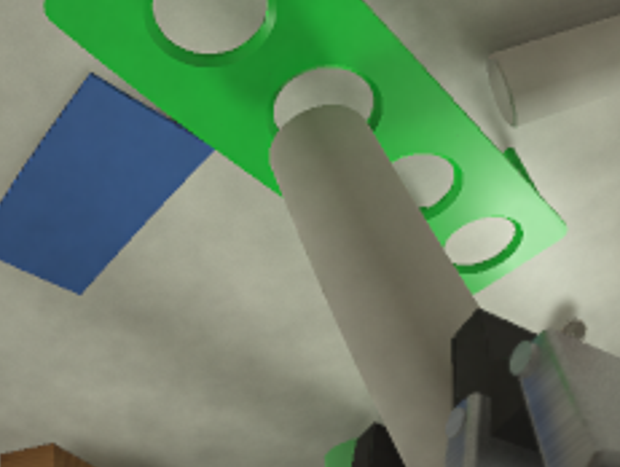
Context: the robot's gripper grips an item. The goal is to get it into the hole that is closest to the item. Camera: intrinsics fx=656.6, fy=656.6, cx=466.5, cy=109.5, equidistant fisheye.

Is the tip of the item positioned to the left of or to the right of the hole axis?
left

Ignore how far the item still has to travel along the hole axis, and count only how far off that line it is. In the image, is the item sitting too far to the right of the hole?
No

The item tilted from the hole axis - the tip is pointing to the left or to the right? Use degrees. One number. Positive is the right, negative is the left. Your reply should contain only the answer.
-9

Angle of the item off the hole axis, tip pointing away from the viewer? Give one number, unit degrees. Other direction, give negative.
-1

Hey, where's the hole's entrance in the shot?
(325, 114)

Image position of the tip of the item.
(319, 145)

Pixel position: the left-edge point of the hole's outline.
(275, 126)

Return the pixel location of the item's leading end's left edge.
(274, 161)

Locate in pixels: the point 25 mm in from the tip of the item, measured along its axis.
(353, 214)

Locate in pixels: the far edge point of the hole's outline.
(333, 151)

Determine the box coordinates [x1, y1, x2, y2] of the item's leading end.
[273, 106, 363, 181]

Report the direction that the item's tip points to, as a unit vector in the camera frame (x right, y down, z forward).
[-0.46, -0.59, 0.67]

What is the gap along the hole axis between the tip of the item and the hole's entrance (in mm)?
10.9

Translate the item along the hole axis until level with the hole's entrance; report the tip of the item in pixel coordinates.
(313, 118)

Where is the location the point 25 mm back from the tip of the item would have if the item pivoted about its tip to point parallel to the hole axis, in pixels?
(336, 217)
